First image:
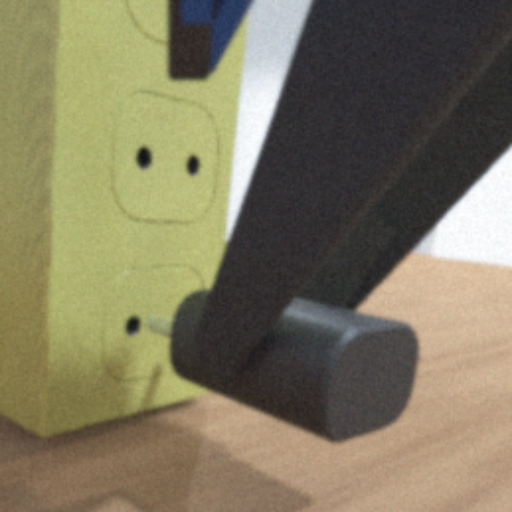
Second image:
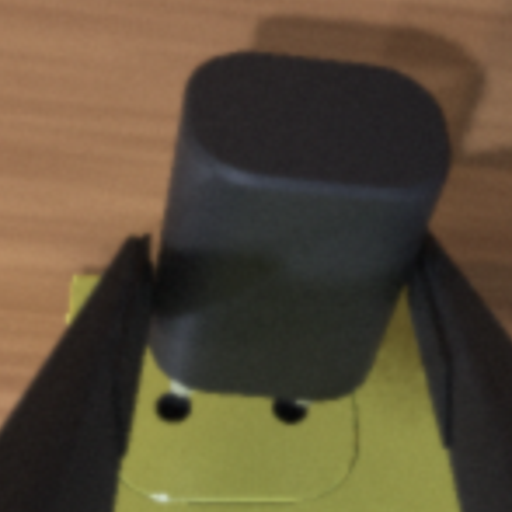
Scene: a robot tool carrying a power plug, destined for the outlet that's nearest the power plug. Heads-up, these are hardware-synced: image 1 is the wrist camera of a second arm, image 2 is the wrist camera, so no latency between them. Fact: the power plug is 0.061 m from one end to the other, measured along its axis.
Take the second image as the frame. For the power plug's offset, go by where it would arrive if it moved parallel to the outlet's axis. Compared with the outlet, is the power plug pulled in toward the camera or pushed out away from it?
Pulled in
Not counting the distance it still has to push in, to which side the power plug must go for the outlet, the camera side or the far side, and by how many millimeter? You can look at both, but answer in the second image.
To the far side, 3 mm.
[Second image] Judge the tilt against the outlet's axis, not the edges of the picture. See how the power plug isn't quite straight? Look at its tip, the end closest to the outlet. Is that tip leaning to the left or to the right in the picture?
Left
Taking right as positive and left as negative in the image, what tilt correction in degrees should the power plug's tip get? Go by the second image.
6°
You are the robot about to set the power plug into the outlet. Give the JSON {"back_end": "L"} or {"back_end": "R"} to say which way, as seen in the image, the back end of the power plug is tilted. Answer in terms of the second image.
{"back_end": "R"}
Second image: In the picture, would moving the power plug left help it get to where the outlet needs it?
Yes
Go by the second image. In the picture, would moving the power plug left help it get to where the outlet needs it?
Yes
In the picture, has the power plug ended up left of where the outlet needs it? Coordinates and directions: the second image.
No
